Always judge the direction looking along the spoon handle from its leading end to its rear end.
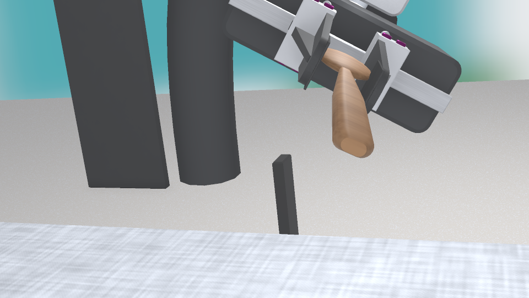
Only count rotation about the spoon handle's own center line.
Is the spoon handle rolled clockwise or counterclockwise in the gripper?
Counterclockwise
